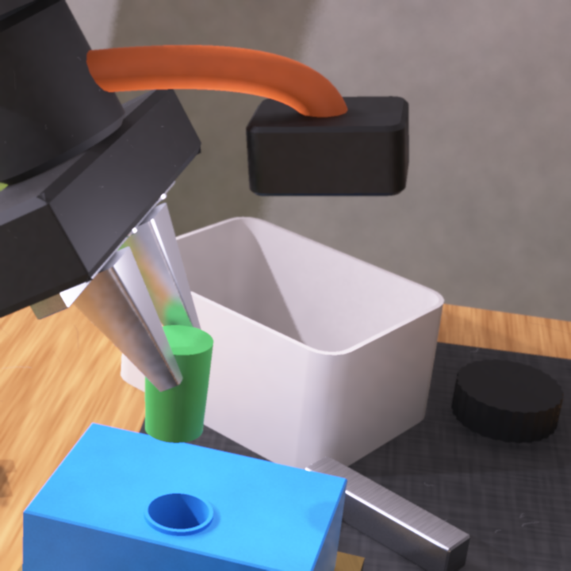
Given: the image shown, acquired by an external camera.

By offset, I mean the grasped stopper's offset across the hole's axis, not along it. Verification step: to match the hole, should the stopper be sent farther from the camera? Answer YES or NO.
NO
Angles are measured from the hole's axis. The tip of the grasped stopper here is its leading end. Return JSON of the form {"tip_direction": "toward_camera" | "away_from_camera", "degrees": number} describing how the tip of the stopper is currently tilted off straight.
{"tip_direction": "toward_camera", "degrees": 2}
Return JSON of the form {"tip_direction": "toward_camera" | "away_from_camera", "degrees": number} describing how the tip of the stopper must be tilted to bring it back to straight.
{"tip_direction": "away_from_camera", "degrees": 2}
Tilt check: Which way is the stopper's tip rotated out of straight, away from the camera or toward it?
The tip is rotated 2° toward the camera.
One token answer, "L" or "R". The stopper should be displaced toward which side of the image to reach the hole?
R
